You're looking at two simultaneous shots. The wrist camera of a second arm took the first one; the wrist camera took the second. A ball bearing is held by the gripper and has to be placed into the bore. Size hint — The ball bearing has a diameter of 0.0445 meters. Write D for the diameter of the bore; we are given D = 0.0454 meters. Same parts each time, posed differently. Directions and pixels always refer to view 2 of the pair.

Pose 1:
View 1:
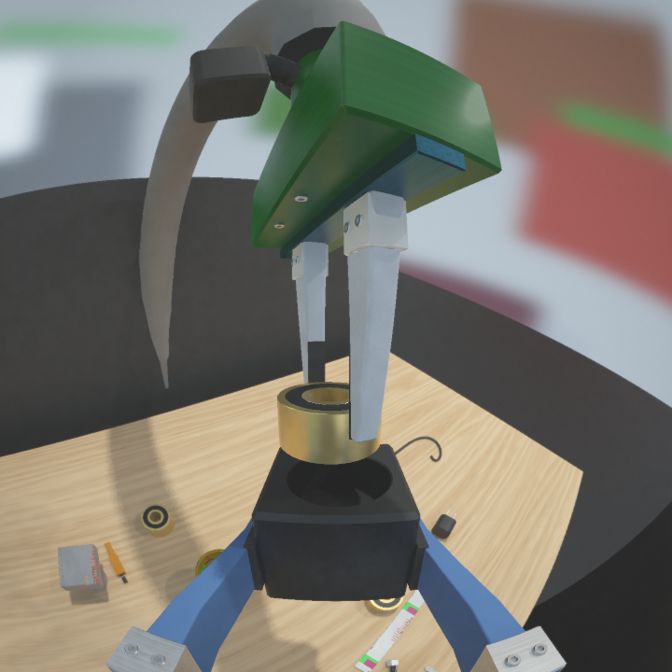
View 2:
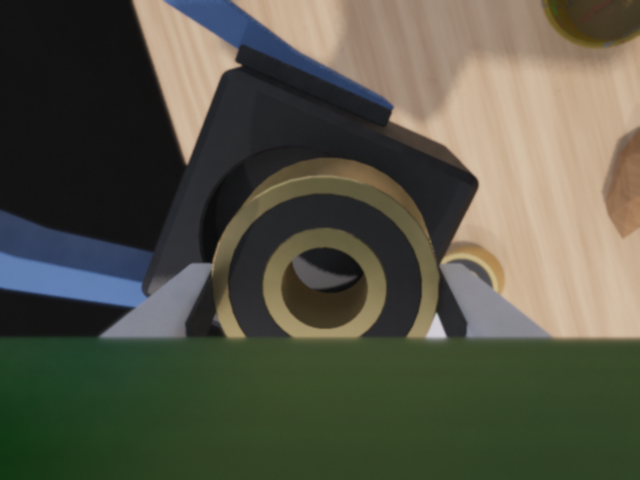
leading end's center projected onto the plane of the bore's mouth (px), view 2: (330, 239)

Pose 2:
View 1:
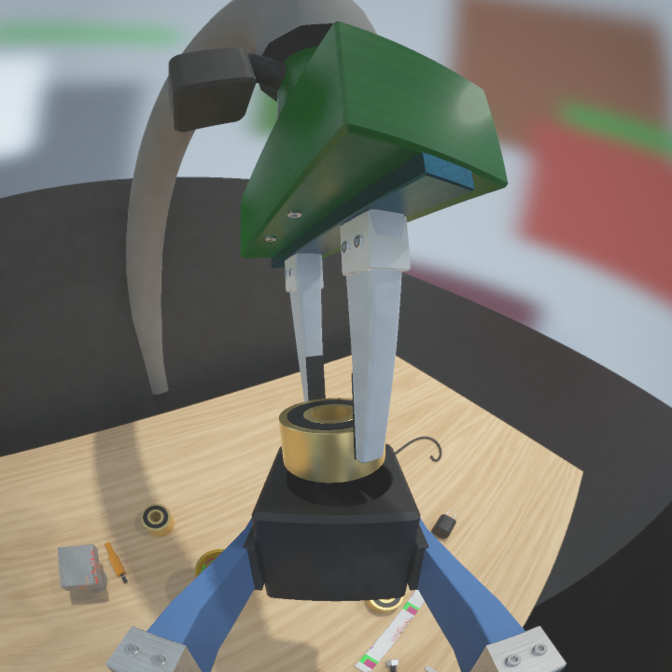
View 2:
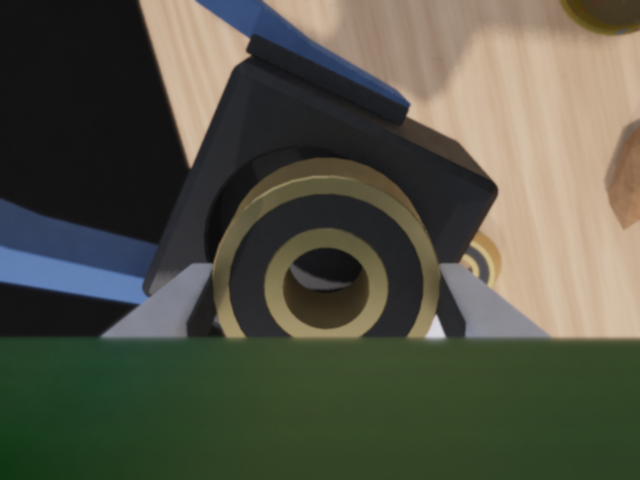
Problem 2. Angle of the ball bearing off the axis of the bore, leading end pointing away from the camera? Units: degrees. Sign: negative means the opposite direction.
3
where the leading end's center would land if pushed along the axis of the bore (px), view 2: (326, 246)

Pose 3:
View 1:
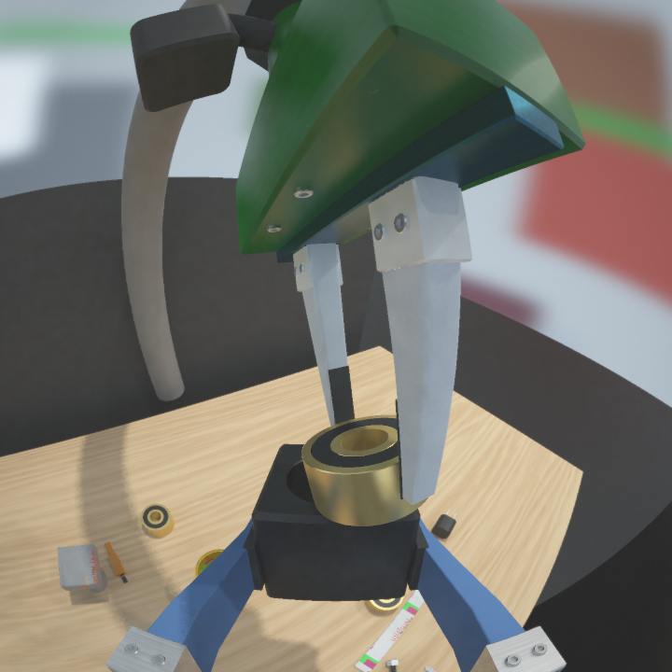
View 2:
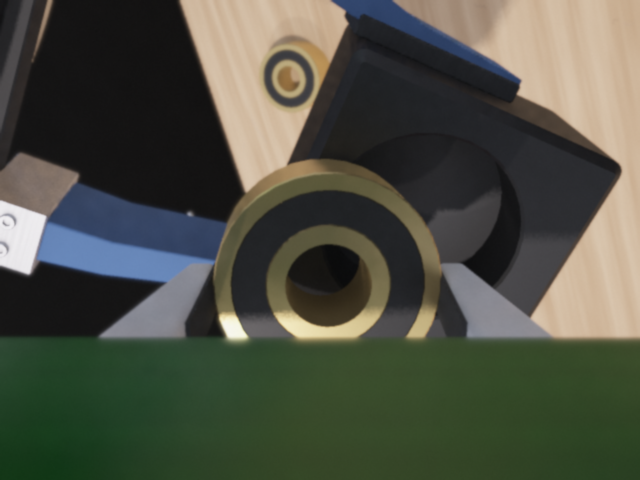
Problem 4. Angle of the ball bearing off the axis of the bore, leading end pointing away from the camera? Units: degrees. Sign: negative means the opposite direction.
10
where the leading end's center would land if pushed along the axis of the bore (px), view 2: (322, 247)

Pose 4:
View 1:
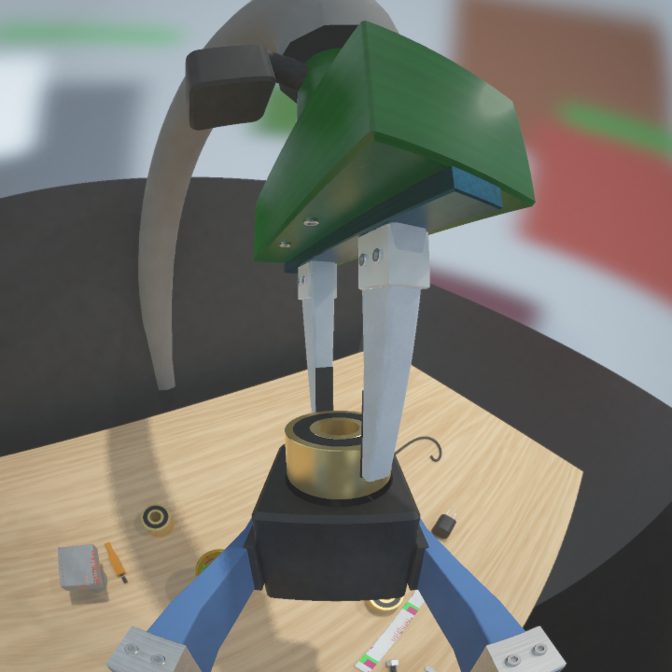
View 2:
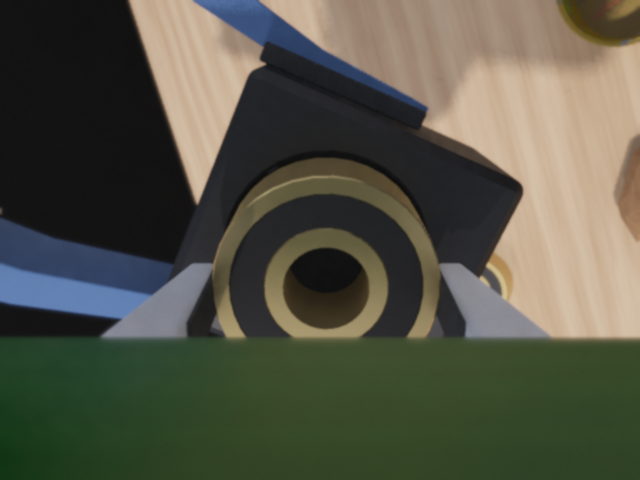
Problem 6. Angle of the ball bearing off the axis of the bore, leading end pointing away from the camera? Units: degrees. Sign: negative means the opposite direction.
0
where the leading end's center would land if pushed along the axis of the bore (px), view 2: (326, 253)
